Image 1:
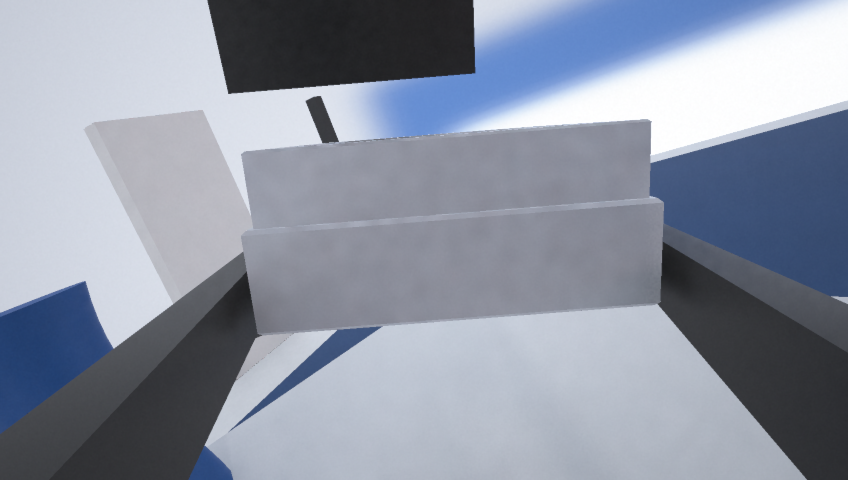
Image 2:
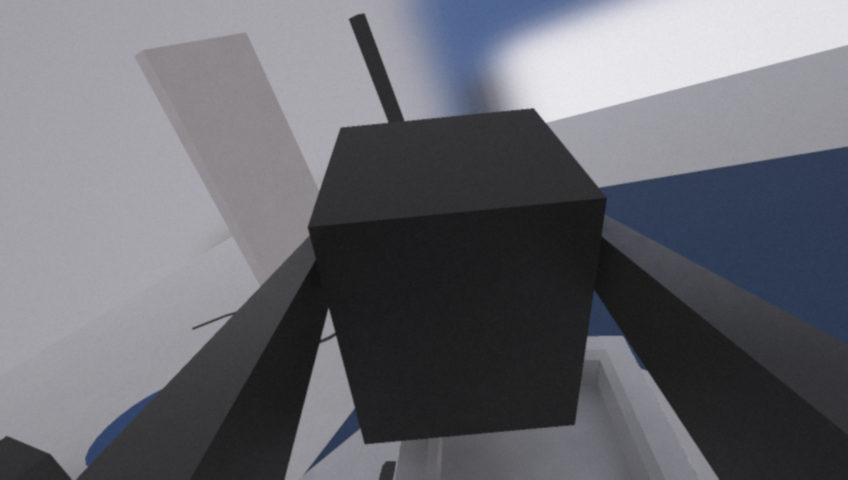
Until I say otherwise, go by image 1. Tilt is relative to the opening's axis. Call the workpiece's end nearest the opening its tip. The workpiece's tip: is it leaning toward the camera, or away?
away

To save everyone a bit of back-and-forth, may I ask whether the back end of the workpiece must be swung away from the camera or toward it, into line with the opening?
Away

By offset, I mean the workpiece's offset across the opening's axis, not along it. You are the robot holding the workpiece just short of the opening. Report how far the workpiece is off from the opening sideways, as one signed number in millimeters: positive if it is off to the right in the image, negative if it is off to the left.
-16.4 mm

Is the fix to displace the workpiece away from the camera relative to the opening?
No

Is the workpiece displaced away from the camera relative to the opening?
Yes

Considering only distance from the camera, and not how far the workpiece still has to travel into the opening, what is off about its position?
It is too far from the camera
